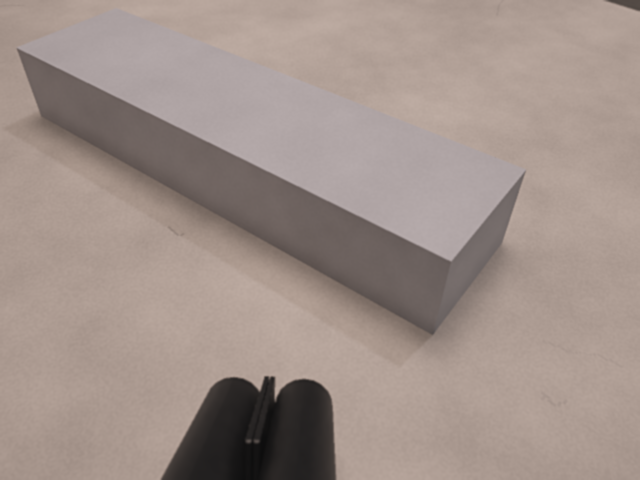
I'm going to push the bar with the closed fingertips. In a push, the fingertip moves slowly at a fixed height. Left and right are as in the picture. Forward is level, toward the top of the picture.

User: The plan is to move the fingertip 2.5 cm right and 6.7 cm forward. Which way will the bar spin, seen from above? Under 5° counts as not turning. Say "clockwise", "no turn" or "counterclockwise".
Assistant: counterclockwise
